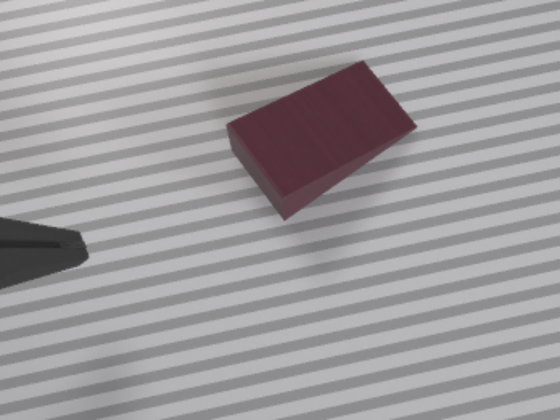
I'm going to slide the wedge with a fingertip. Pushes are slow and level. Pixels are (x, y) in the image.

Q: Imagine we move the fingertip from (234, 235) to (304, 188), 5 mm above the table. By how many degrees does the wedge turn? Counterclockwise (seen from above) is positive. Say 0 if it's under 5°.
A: 12
